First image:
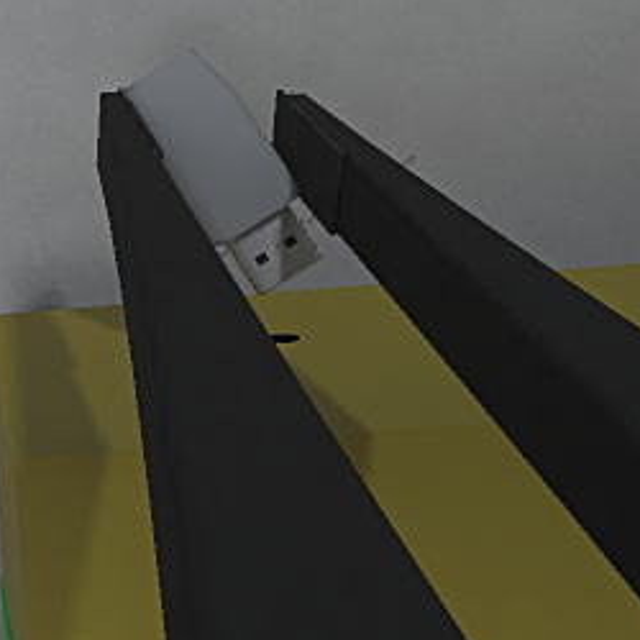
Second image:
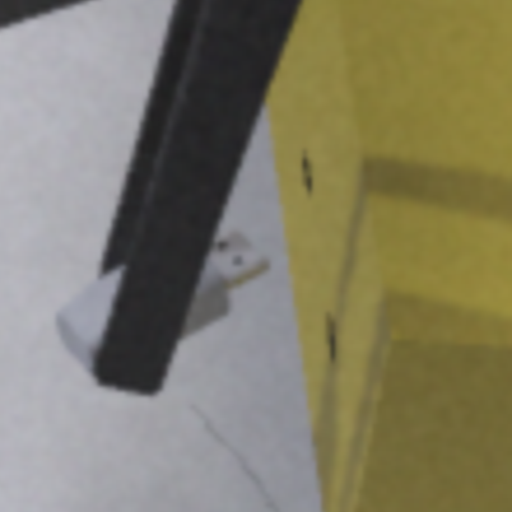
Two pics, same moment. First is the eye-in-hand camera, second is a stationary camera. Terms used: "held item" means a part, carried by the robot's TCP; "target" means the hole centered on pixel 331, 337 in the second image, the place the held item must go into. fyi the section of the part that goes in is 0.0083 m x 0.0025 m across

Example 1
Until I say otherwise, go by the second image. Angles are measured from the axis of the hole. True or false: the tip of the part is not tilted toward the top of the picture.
False
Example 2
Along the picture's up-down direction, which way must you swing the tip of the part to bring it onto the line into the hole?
Downward
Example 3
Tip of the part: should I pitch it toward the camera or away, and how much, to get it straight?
Toward, 11.8°
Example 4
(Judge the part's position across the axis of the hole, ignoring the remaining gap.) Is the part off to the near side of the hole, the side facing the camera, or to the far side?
near
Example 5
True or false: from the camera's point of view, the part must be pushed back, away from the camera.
True
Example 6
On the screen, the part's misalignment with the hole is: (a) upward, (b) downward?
(a) upward
